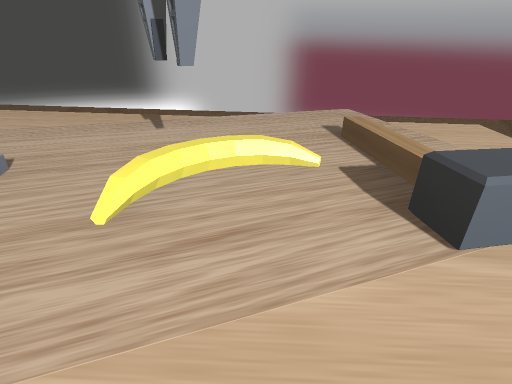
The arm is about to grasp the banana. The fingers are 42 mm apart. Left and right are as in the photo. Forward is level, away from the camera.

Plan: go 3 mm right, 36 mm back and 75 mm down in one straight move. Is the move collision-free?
No.
